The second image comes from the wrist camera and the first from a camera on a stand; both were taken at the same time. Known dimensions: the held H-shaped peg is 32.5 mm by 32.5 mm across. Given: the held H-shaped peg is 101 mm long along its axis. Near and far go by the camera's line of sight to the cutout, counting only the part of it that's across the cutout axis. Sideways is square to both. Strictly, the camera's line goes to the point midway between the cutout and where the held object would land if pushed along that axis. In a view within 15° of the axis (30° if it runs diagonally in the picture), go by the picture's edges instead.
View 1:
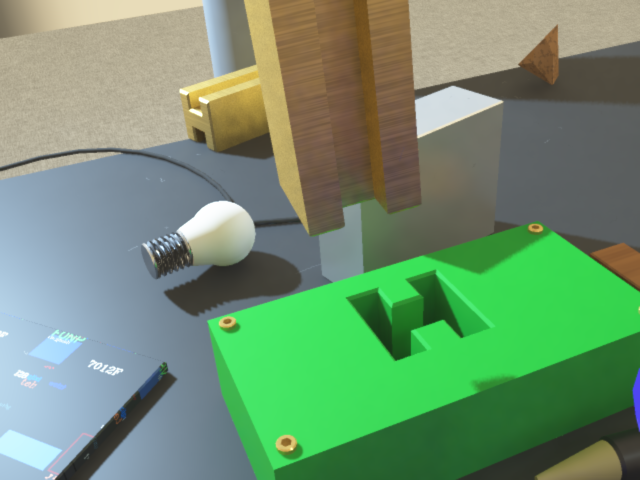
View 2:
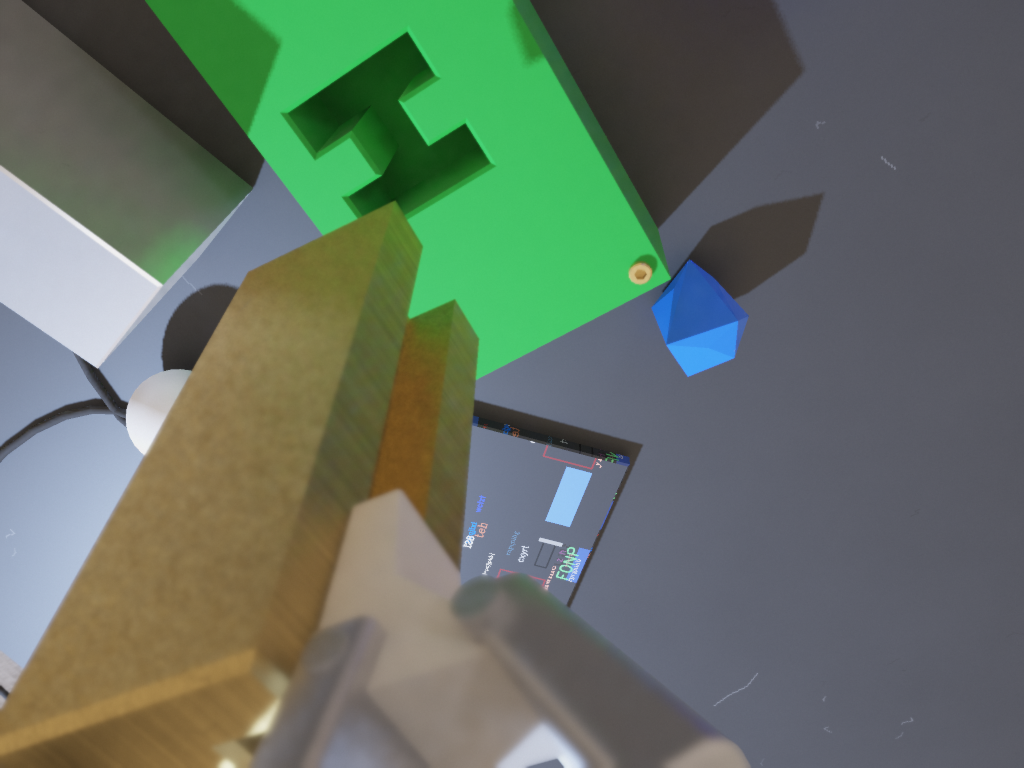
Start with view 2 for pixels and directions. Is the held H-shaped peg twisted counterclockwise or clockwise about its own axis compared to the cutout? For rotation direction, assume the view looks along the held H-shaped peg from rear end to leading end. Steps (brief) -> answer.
Across its leading end, its midline runs from [324, 239] to [406, 361]
Matched to the cutout, that would run from [318, 243] to [412, 358]
So it's rolled about 5° clockwise
Answer: Clockwise

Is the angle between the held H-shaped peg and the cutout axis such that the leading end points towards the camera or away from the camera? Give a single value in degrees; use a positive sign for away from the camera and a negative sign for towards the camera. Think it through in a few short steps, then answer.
If it were straight, the held H-shaped peg would be seen about 28° from end-on
It's seen about 31° from end-on
Its rear end leans 31 - 28 = 3° away from the camera, so its leading end points towards the camera
Answer: -3

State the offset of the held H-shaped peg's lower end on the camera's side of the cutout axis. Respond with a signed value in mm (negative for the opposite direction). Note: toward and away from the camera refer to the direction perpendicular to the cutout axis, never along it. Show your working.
View 2: leading end at [367, 303], cutout at [389, 139]
View 1: leading end at [347, 197], cutout at [417, 311]
Let g be the gap along the axis, d the offset away from view 2's camera, and s the offset to the right in view 2
s ≈ 11.2 mm
In view 2 it looks 28.6 mm out along the axis: 0.32 g + 0.94 d - 0.08 s = 28.6
In view 1 it looks 32.7 mm out along the axis: 0.78 g + 0.33 d - 0.53 s = 32.7
Solving: g = 42.4 mm, d = 17.0 mm
Answer: -17.0

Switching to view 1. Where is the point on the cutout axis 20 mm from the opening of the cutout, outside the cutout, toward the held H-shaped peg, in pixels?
[417, 259]

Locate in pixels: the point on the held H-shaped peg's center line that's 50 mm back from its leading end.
[324, 26]

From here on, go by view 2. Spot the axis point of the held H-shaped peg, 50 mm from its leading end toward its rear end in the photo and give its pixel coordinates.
[317, 468]

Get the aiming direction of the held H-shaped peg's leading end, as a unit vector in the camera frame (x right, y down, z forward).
[0.01, -0.57, 0.82]

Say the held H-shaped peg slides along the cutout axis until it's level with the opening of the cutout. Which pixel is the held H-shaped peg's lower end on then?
[401, 225]

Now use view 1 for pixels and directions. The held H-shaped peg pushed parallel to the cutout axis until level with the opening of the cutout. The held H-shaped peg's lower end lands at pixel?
[353, 311]
